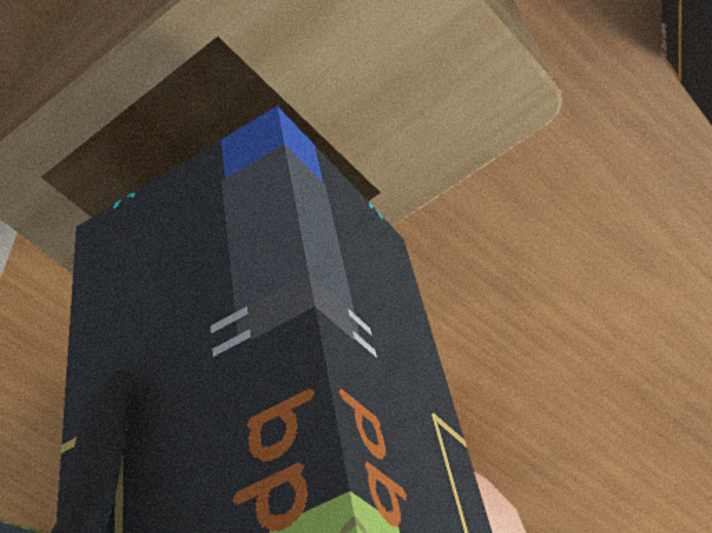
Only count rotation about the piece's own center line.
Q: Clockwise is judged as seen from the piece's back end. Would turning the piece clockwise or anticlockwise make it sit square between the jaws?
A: Anticlockwise

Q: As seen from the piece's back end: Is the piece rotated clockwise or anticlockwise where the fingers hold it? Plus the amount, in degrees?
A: Clockwise, 22.8°

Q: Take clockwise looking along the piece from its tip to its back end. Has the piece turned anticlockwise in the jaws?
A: Yes

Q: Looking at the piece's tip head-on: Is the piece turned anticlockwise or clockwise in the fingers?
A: Anticlockwise
